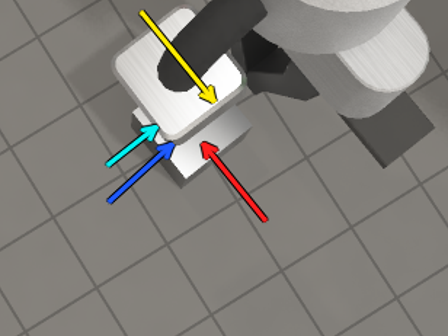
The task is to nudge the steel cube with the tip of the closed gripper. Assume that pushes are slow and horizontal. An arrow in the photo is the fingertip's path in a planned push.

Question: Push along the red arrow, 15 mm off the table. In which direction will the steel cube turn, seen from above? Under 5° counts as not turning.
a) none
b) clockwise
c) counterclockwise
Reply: a
